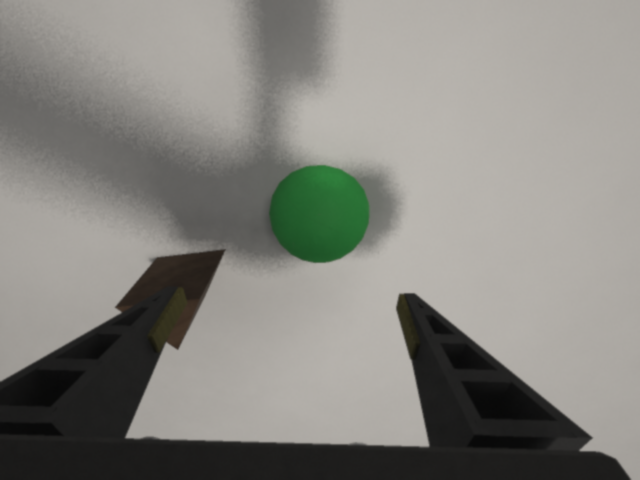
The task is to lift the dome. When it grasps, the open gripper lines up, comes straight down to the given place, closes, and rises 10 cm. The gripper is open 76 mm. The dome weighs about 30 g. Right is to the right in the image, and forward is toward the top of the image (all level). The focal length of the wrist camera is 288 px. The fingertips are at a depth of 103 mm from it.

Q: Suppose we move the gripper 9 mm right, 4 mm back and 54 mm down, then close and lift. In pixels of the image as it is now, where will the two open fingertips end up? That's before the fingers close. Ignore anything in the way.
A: (247, 228) and (392, 231)

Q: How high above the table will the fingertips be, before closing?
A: 19 mm

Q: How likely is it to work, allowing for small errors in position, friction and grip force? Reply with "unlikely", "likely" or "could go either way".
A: unlikely

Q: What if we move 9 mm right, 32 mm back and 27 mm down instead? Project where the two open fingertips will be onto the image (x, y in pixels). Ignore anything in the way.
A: (242, 305) and (394, 309)

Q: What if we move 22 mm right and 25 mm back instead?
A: (254, 341) and (442, 346)

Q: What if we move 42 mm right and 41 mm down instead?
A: (309, 236) and (468, 240)
